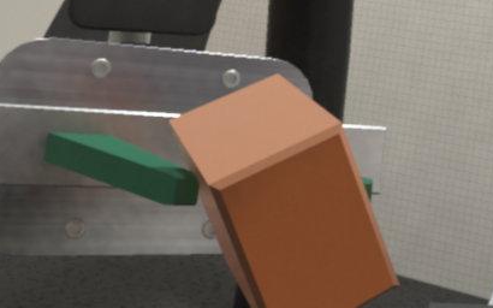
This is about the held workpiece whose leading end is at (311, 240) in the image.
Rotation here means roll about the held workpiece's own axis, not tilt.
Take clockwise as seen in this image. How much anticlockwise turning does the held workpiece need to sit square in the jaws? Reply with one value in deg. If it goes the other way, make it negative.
-29
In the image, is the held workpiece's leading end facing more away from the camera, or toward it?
Toward
